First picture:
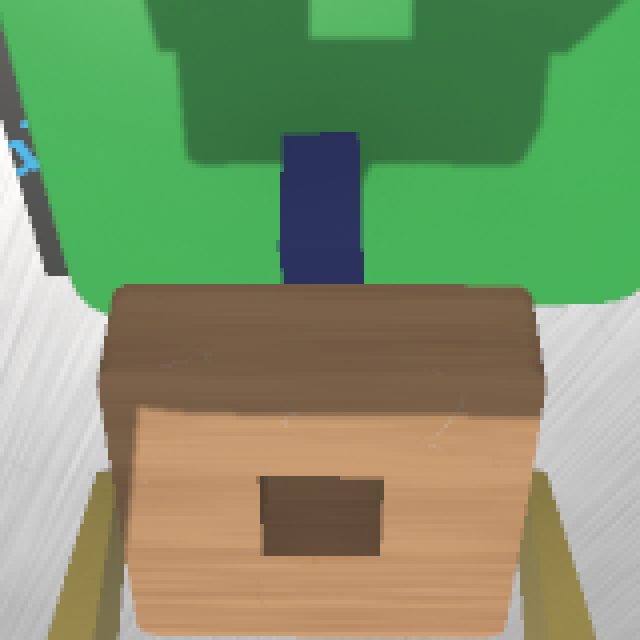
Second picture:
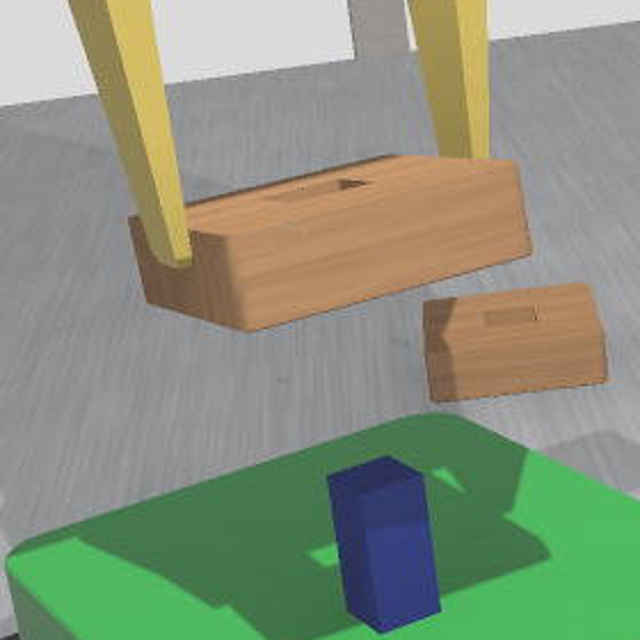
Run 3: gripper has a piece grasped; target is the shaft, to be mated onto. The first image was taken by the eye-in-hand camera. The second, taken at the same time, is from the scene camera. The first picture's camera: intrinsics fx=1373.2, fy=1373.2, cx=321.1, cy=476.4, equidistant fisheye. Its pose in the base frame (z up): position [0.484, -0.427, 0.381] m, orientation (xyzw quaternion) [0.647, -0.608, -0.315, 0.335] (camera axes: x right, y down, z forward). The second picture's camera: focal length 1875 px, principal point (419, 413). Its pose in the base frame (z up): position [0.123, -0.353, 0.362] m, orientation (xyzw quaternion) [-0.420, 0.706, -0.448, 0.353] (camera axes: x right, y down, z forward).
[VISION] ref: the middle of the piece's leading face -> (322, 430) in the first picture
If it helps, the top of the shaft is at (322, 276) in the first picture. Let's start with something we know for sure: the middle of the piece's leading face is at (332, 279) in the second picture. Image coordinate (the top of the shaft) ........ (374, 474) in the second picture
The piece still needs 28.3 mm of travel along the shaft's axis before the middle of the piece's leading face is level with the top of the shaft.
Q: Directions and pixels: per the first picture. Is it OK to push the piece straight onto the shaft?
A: No. Tilt the piece's back end 7 degrees away from the viewer, pivoting on its leading end. Roll it 3 degrees anticlockwise, as seen from its back end. Shift the piece 4.9 mm away from the viewer. Then guide it straight on.
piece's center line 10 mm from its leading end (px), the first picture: (321, 498)
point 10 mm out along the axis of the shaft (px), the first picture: (322, 335)
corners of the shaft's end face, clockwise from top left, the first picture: (278, 249), (361, 246), (364, 302), (284, 305)
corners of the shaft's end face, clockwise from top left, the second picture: (326, 475), (387, 454), (423, 474), (360, 495)
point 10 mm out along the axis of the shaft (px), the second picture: (365, 409)
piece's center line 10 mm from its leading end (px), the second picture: (318, 209)
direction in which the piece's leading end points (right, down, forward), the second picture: [0.18, 0.95, 0.25]
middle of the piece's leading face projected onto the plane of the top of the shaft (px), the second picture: (359, 465)
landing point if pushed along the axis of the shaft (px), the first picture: (322, 249)

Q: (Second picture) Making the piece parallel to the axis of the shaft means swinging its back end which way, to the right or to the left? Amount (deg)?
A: right, 3 degrees

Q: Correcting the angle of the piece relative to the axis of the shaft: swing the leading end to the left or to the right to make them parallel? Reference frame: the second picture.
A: left
